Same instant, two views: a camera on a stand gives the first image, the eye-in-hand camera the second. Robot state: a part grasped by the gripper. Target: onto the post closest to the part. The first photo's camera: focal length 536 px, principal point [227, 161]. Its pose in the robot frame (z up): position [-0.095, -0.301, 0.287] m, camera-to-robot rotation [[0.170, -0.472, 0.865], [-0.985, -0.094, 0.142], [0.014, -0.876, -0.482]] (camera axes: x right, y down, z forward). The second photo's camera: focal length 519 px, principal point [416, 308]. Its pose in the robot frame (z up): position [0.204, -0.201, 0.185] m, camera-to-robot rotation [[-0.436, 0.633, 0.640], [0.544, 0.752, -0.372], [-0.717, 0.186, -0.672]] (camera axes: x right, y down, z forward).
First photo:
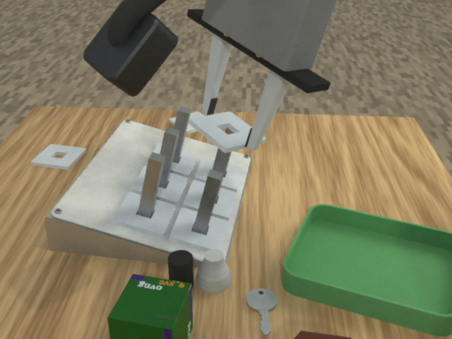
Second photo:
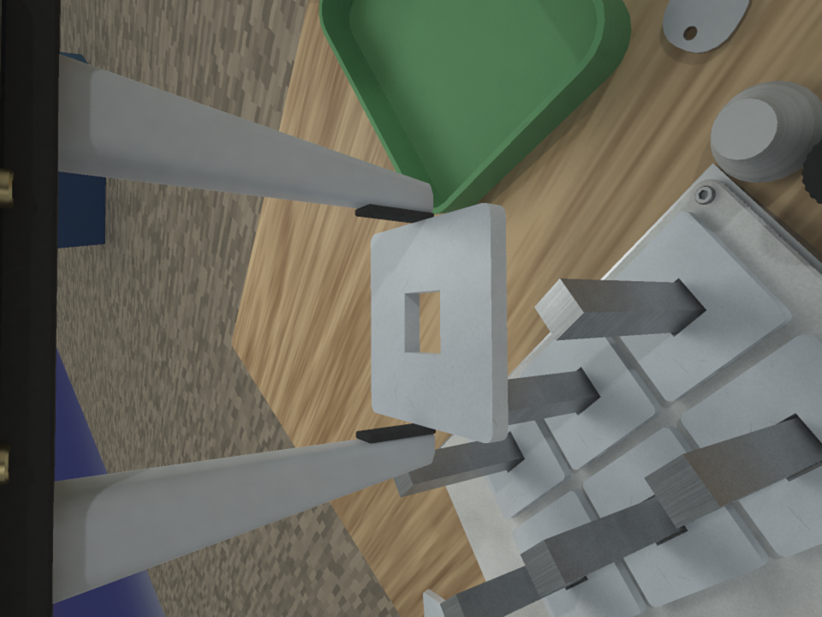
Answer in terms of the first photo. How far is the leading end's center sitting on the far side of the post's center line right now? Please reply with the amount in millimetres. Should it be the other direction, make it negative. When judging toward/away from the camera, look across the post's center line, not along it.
+3.6
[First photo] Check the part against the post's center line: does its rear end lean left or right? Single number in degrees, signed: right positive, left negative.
+1
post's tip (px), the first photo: [215, 174]
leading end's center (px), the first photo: [226, 133]
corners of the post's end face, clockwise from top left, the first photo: [210, 169], [223, 173], [221, 180], [207, 176]
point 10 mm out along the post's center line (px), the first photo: [218, 164]
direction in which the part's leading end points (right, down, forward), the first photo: [-0.26, 0.82, 0.51]
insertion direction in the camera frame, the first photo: [-0.24, 0.83, 0.50]
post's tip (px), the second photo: [557, 309]
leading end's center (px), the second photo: [436, 322]
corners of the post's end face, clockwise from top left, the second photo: [559, 278], [583, 312], [555, 340], [534, 307]
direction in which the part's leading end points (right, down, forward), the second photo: [0.83, 0.01, 0.56]
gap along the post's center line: 37.1 mm
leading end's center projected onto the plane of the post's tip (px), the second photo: [549, 319]
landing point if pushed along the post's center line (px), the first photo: [216, 172]
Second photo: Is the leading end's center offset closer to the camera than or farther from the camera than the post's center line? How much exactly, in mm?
2.7 mm farther
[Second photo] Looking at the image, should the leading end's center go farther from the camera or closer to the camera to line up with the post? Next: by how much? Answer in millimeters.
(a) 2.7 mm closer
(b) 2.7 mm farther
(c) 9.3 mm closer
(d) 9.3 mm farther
a
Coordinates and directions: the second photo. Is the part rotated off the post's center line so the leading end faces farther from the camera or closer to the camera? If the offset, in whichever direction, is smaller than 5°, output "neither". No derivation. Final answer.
neither
